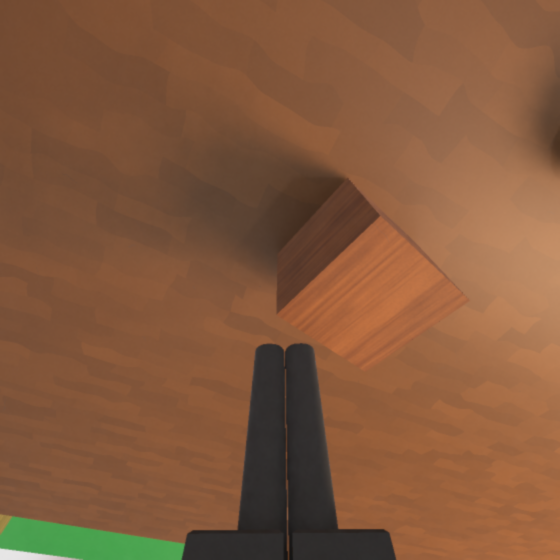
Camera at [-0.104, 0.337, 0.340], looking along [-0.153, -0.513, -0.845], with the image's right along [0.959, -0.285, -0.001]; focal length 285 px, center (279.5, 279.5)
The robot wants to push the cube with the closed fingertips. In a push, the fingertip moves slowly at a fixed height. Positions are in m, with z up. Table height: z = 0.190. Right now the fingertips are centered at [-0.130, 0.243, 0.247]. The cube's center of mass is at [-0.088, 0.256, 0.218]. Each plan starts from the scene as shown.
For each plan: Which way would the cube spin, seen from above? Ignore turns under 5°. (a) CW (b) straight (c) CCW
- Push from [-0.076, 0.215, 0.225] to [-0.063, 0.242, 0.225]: c
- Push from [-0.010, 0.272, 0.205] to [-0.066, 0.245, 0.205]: a
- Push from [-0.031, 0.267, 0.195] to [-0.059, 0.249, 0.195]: a
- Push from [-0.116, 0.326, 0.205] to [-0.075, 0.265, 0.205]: a
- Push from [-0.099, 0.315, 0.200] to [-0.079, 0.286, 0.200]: a
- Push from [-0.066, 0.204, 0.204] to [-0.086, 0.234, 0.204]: a
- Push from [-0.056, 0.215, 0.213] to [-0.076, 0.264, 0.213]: c
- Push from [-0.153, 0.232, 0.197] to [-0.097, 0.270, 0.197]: a
